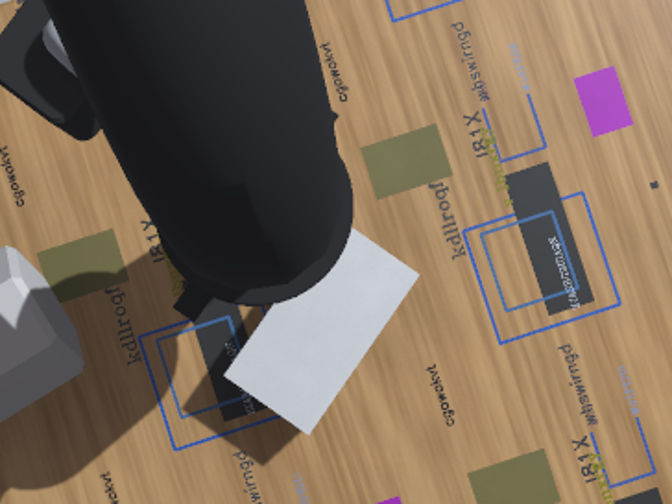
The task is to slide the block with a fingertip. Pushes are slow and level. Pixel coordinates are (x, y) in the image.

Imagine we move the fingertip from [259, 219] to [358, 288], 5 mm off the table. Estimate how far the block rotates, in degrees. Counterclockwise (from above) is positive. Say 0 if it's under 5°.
-41

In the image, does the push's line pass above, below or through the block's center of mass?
Above it

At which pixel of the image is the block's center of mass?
[320, 323]
